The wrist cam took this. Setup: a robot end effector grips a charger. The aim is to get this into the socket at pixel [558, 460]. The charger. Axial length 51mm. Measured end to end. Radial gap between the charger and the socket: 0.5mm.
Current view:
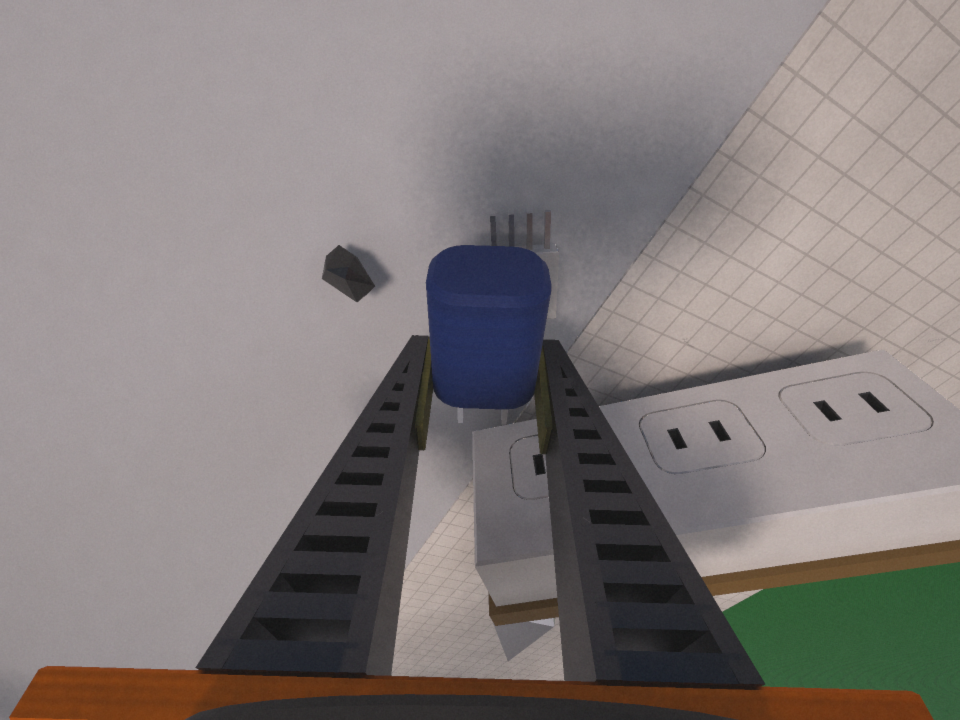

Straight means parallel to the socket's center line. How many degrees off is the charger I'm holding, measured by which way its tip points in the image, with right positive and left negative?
-15°
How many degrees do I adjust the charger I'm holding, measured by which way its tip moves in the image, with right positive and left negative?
15°
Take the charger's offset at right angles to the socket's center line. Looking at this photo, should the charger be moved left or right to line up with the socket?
It should be moved right.
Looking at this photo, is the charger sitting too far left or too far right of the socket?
It's sitting too far left.
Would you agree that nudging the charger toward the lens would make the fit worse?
No
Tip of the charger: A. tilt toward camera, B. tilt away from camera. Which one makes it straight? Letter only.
A
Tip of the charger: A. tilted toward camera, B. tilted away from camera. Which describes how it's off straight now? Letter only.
B
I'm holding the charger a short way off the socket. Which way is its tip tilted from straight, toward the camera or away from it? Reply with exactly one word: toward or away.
away
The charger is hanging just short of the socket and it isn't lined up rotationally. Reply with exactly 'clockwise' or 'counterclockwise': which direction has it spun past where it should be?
clockwise
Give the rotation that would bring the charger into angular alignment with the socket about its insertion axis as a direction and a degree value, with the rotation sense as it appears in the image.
anticlockwise 3 deg
